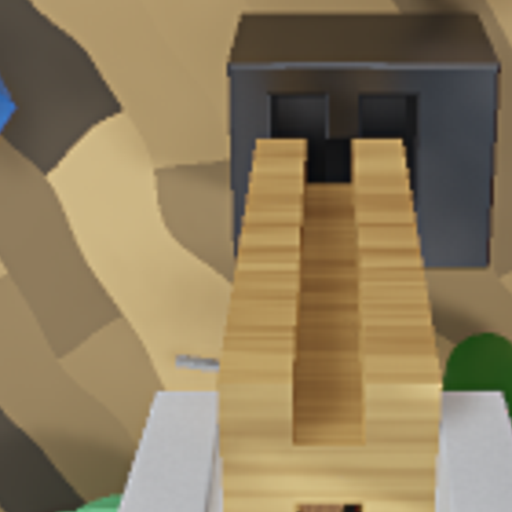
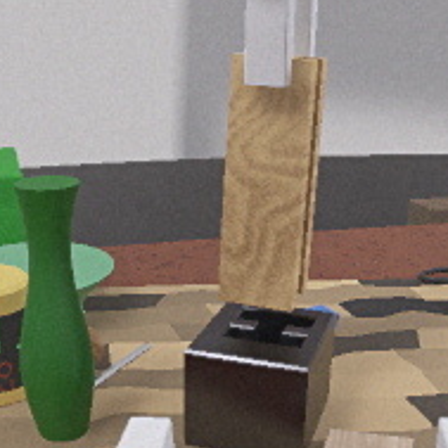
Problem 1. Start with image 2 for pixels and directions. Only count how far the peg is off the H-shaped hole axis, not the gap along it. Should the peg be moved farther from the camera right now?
No
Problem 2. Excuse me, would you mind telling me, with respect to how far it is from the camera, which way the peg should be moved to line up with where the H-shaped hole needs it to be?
Nearer the camera
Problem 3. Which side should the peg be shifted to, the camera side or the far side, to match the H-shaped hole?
The camera side, 3.7 mm.
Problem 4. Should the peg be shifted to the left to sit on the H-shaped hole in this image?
No
